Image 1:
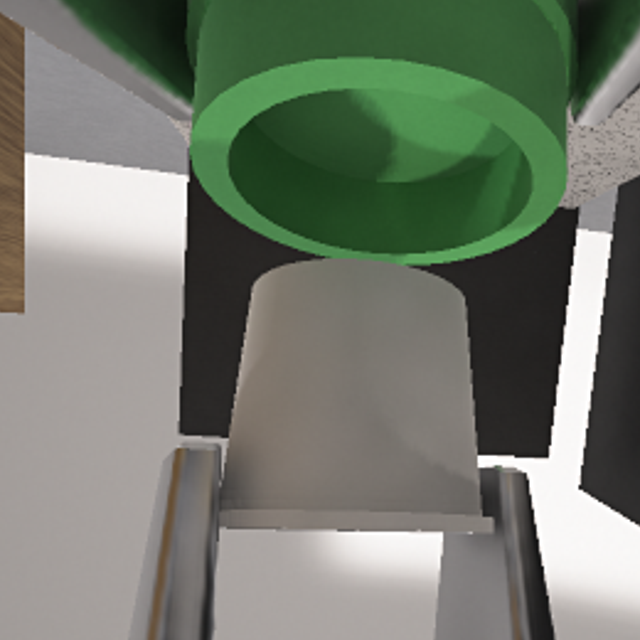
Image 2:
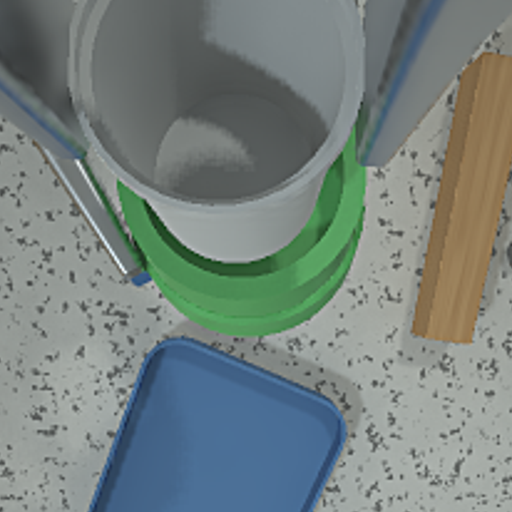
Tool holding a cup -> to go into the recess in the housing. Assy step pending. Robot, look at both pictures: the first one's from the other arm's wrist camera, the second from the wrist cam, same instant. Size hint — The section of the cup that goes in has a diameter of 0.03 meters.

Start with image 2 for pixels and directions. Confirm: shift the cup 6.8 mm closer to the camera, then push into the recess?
No. That move goes the wrong way. Shift the cup 6.8 mm farther from the camera. Then slide it straight in.
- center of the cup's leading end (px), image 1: [361, 302]
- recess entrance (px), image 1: [383, 190]
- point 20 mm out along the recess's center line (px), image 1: [378, 330]
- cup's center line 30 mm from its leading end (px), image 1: [353, 513]
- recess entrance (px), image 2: [241, 173]
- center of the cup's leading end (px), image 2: [235, 177]
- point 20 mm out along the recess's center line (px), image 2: [233, 118]
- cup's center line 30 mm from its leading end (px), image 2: [218, 73]
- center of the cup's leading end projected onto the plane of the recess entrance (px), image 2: [240, 209]
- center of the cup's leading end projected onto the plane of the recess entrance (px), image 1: [364, 211]
